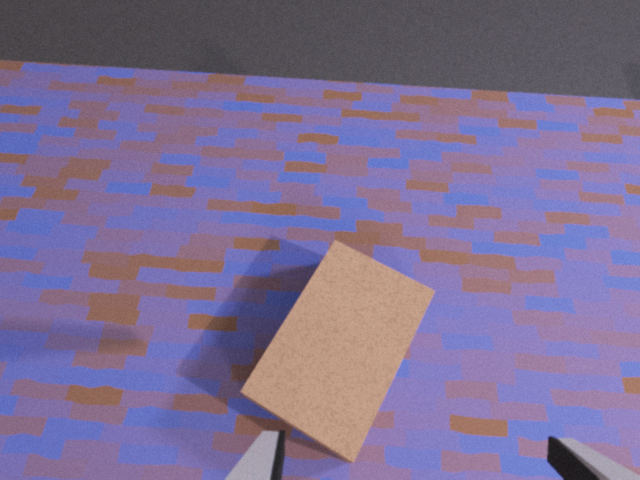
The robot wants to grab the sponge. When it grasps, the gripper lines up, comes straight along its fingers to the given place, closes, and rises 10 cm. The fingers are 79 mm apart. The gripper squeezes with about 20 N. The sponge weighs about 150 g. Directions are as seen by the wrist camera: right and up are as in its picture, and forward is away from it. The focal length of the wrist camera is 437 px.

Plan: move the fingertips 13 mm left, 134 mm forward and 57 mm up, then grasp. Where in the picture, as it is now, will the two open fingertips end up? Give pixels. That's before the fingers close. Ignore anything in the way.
(281, 246) and (411, 249)

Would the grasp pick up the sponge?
No

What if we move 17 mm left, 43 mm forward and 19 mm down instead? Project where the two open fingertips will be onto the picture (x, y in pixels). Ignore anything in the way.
(250, 441) and (448, 446)

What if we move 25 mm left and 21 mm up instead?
(202, 374) and (463, 380)

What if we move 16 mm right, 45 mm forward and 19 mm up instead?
(334, 343) and (529, 347)
